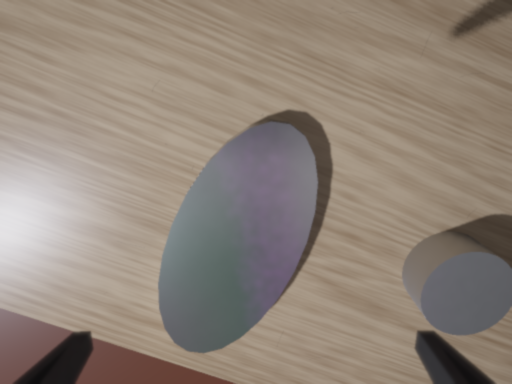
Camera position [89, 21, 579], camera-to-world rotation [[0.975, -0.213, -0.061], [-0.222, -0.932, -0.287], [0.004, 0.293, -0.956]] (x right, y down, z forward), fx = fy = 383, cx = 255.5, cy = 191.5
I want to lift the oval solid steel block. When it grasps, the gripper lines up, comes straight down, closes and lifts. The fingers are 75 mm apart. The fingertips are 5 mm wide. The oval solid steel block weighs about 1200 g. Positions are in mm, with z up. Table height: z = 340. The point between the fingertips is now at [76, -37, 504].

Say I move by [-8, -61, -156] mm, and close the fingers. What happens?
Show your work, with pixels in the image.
Open fingertips: [206, 263] and [318, 263]
Their height above the table: 8 mm
Way in: a finger hits the oval solid steel block at [205, 269].
Answer: A finger hits the oval solid steel block on the way in.

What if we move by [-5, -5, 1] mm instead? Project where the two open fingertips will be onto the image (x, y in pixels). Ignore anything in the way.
[76, 362] and [395, 361]

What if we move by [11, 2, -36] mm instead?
[168, 253] and [404, 252]

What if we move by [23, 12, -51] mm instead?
[203, 201] and [419, 201]

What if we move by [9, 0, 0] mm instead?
[129, 332] and [454, 332]
